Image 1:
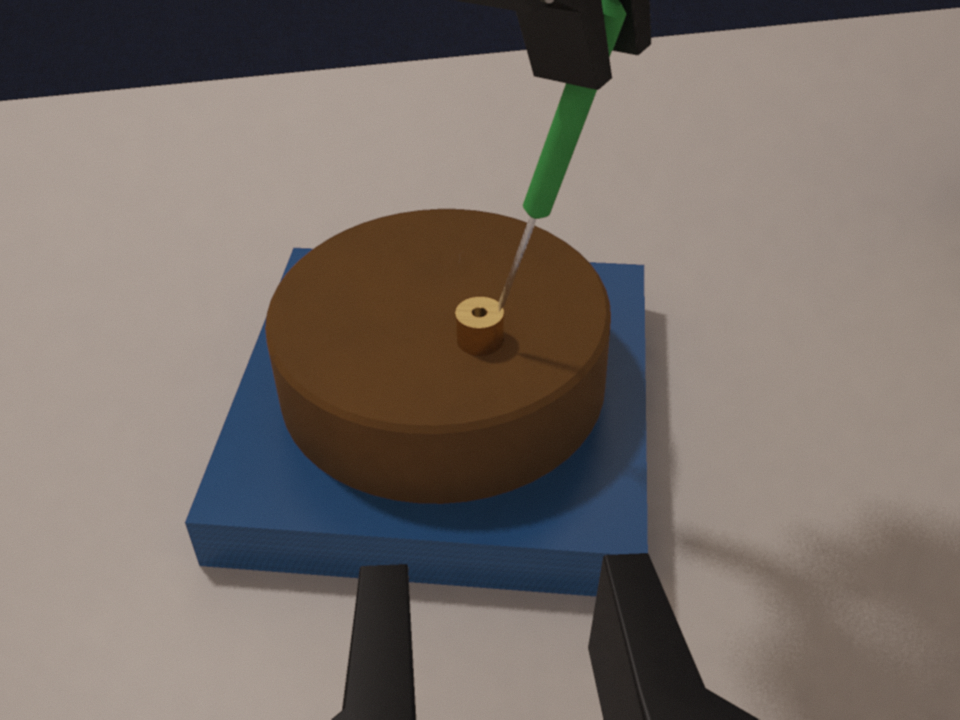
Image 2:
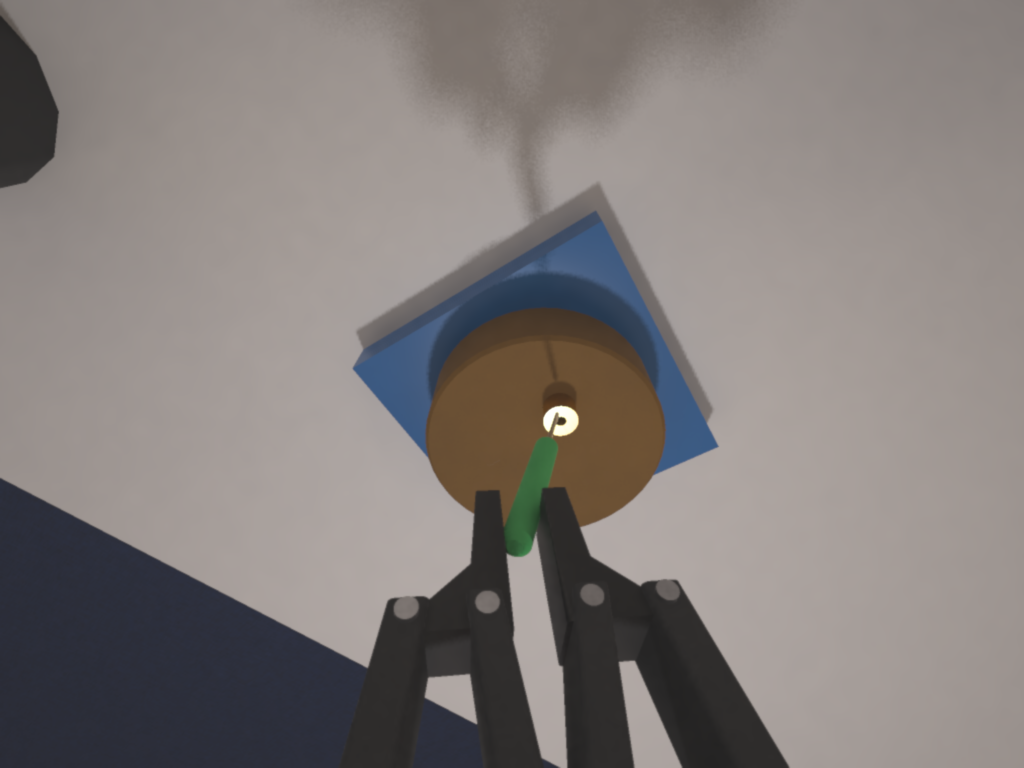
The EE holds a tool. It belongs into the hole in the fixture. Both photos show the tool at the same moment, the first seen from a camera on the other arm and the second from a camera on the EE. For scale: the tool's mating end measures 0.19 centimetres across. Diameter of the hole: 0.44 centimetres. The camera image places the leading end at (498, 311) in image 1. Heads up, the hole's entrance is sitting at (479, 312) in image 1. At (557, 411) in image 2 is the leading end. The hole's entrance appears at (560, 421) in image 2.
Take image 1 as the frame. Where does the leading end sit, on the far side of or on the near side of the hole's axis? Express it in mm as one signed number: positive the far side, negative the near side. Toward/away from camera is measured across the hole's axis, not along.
-2.2
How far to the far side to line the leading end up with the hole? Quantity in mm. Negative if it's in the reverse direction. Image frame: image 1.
+2.2
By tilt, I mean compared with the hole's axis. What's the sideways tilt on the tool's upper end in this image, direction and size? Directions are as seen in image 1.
Right, 16°
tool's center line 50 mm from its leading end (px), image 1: (554, 161)
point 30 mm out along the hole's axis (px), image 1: (477, 223)
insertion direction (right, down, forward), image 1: [0.02, 0.74, 0.68]
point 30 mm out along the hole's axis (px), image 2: (566, 469)
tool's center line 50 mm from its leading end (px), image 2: (540, 466)
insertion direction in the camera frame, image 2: [0.01, -0.49, 0.87]
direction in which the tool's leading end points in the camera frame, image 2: [0.19, -0.28, 0.94]
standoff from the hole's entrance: 1.8 mm
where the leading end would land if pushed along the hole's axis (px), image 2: (557, 409)
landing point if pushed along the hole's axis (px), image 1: (498, 316)
